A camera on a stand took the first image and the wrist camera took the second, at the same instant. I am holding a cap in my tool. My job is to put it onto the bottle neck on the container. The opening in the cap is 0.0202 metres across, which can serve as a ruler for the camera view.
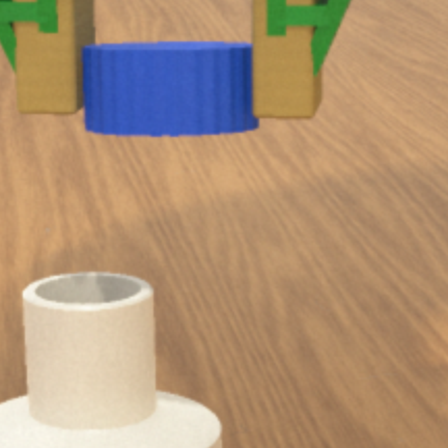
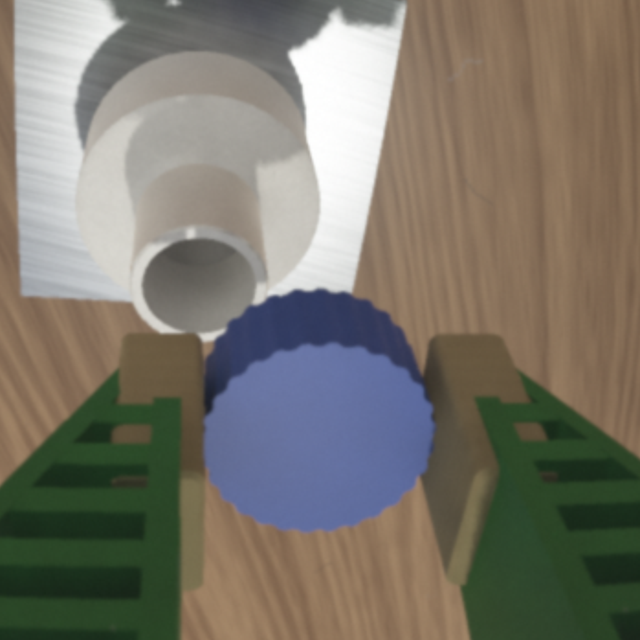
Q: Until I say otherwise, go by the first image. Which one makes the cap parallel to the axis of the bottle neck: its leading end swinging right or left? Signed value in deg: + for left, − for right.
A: 0
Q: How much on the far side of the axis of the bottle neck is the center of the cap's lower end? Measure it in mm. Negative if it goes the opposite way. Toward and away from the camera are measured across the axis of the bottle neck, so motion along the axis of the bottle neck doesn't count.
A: 0
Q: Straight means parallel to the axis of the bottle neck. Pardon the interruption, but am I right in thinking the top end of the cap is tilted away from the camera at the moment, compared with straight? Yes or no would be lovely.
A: Yes
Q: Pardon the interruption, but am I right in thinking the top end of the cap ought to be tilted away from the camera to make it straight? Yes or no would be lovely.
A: No
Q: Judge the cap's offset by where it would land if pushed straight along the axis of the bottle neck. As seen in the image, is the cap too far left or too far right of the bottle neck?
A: Too far right
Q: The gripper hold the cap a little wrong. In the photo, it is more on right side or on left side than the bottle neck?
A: Right side
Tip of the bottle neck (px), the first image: (88, 289)
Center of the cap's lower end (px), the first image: (172, 128)
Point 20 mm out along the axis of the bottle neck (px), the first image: (82, 153)
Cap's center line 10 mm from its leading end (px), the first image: (170, 56)
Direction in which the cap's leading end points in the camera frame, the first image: [0.01, 0.97, 0.26]
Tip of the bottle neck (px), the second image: (199, 287)
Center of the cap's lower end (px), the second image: (309, 383)
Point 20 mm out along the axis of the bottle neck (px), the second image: (199, 382)
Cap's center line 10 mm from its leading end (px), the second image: (318, 436)
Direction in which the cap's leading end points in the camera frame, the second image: [0.02, -0.55, 0.84]
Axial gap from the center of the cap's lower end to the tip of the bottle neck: 23 mm
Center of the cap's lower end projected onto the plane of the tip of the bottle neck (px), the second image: (292, 272)
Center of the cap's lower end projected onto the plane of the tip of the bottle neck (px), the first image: (175, 286)
